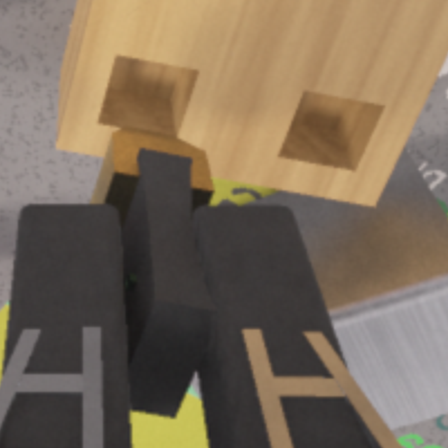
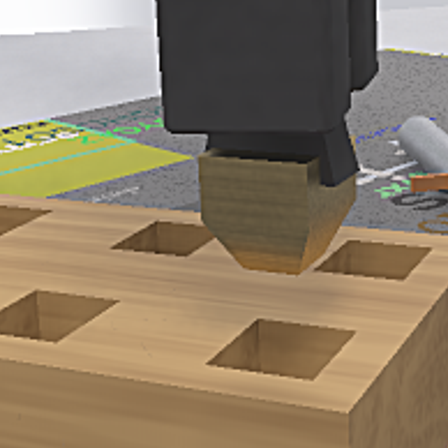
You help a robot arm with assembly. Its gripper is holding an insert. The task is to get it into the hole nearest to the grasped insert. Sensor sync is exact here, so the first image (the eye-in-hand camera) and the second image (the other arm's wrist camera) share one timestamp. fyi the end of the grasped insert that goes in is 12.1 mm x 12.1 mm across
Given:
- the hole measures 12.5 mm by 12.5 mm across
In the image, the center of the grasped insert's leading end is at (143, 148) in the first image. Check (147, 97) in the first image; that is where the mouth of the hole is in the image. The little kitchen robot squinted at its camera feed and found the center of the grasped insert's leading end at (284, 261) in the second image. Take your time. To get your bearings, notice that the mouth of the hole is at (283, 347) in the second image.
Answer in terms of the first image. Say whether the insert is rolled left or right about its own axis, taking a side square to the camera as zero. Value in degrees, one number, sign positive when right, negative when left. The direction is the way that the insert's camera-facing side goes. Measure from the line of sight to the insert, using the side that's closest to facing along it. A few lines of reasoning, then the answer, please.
Across its leading end, its midline runs from (120, 144) to (165, 153)
Square to the camera, that would run from (119, 150) to (166, 146)
So it's rolled about 20° right
Answer: +20

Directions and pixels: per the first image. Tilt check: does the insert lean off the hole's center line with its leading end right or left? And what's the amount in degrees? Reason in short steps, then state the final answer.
Leading end at (143, 148)
30 mm back along its center line: (164, 352)
If it were straight, that would be at (164, 352)
The difference has a component of 0.0 px left
At about 10.26 px/mm, that's 0.0 / 10.26 = 0.0 mm
Its tail end leans asin(0.0 / 30) = 0° that way
Answer: 0°

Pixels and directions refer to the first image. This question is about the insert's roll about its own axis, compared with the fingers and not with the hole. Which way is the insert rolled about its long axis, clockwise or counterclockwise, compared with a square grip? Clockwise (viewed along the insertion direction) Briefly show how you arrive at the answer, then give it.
Across its leading end, its midline runs from (120, 144) to (165, 153)
Square in the fingers, that would run from (119, 148) to (166, 148)
So it's rolled about 14° clockwise
Answer: clockwise

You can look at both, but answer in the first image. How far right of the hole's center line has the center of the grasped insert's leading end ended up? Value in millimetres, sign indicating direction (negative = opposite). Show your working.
Leading end at (143, 148), hole at (147, 97)
Gap along the axis ≈ 10.4 mm
Pushed straight in, it lands at (138, 102)
Its miss has a component of 9.8 px left
Scale that way ≈ 6.78 px/mm
Offset = 9.8 / 6.78 = 1.4 mm
Answer: -1.4
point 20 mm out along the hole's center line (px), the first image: (159, 195)
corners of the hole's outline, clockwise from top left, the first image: (115, 54), (199, 70), (177, 138), (96, 123)
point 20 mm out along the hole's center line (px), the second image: (275, 170)
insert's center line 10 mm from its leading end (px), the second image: (279, 170)
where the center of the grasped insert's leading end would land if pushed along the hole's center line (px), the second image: (288, 353)

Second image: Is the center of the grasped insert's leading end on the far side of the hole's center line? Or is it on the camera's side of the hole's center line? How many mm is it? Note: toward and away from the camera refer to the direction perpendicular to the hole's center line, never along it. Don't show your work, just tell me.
camera's side, 1.5 mm

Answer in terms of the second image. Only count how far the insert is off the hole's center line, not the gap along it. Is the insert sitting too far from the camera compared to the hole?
No
